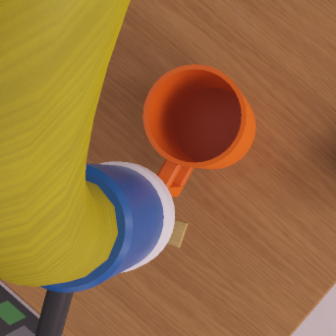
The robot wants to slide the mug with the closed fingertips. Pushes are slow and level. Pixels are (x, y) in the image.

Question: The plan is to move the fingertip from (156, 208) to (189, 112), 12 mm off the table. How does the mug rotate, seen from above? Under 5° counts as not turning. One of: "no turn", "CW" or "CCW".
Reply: CW
